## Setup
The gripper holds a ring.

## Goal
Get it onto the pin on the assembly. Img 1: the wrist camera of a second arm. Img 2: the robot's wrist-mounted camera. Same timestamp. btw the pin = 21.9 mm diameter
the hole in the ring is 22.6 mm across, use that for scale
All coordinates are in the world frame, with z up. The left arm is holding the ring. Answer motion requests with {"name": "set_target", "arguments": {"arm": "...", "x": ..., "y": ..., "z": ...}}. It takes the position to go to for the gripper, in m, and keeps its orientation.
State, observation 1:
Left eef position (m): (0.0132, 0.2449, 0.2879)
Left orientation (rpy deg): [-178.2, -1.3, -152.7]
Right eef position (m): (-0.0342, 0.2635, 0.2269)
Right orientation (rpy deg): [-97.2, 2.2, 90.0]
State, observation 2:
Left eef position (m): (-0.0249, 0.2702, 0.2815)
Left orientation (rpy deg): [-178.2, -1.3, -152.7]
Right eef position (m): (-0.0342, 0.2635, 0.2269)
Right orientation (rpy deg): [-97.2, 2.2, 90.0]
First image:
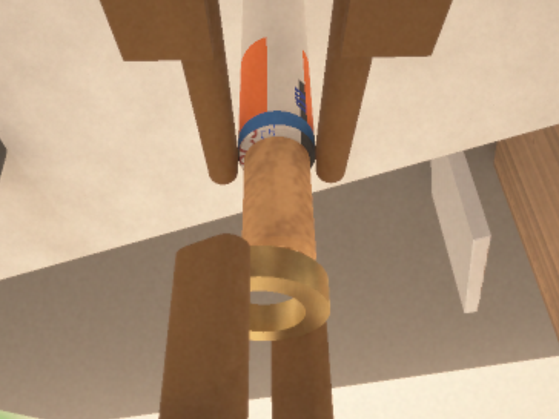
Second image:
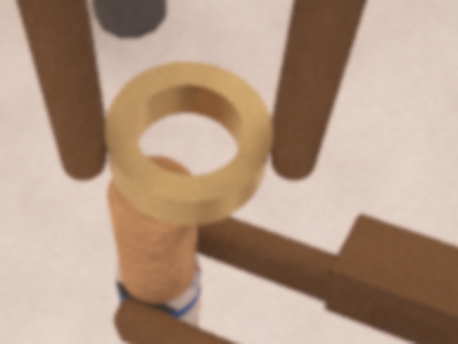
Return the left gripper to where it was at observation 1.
{"name": "set_target", "arguments": {"arm": "left", "x": 0.0132, "y": 0.2449, "z": 0.2879}}
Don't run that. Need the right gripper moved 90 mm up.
{"name": "set_target", "arguments": {"arm": "right", "x": -0.0342, "y": 0.2635, "z": 0.3169}}
